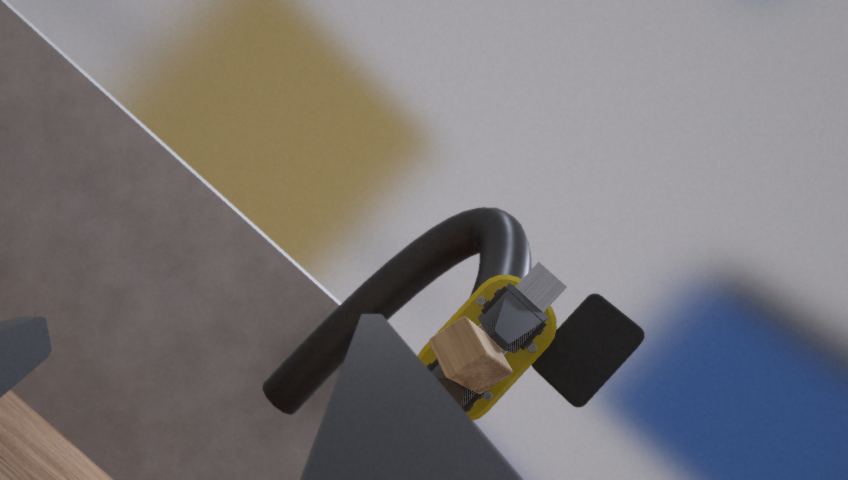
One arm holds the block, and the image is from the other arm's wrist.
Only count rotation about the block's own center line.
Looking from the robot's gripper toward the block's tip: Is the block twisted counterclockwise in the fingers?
yes

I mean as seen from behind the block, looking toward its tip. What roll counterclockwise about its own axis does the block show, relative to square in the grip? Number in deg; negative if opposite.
15
